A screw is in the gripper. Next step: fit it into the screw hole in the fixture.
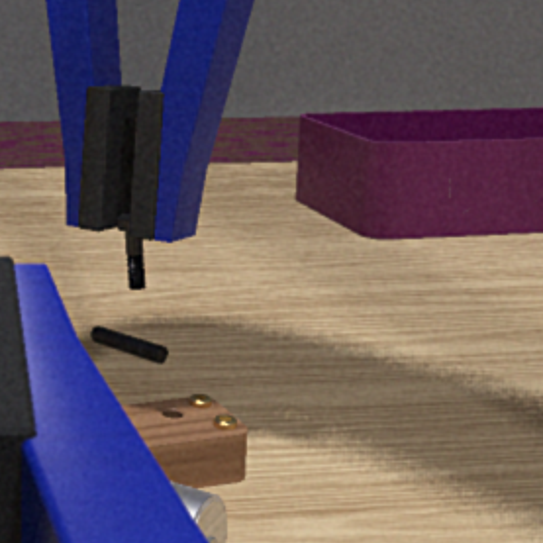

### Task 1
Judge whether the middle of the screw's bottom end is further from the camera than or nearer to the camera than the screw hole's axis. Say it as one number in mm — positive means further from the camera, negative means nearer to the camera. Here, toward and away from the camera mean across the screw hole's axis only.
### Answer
+9
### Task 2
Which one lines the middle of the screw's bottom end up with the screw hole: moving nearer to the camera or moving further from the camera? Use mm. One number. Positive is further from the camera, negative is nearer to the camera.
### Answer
-9
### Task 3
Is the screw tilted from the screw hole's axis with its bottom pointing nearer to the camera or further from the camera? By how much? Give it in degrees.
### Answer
2 degrees nearer
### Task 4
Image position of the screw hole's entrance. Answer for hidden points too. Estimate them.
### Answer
[172, 413]
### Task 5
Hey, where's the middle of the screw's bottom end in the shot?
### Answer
[137, 287]
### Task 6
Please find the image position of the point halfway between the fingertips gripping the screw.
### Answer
[130, 230]
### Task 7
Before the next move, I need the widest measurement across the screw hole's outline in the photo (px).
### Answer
21
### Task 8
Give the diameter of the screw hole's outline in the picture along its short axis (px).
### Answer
9
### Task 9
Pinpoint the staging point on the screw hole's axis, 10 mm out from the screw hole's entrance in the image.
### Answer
[174, 377]
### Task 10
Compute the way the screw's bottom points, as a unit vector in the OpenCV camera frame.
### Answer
[0.08, 0.99, 0.14]
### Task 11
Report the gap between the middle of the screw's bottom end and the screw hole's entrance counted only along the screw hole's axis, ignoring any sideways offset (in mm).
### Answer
32
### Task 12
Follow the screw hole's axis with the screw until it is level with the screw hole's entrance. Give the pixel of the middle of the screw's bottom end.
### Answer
[134, 397]
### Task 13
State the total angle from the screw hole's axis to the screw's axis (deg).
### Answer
6
